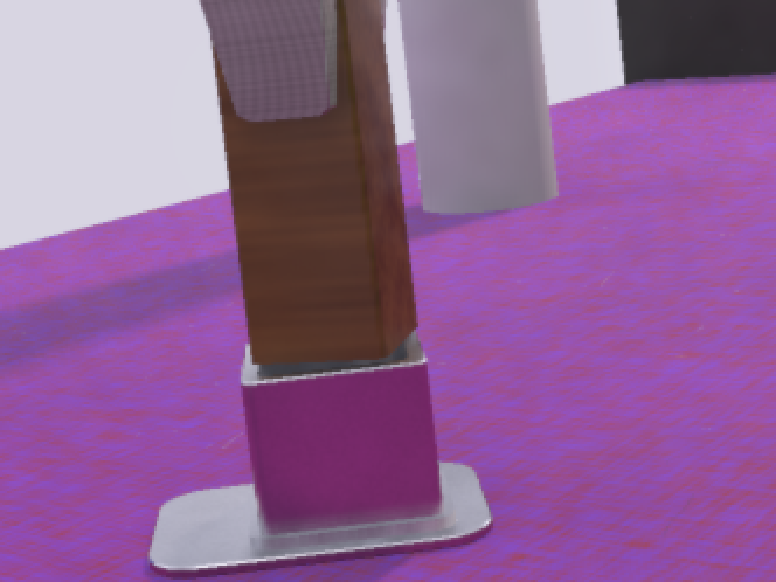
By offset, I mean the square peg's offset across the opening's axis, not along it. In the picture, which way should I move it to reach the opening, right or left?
left
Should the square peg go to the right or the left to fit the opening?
It should go to the left.
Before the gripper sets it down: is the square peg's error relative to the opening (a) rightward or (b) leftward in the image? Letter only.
a
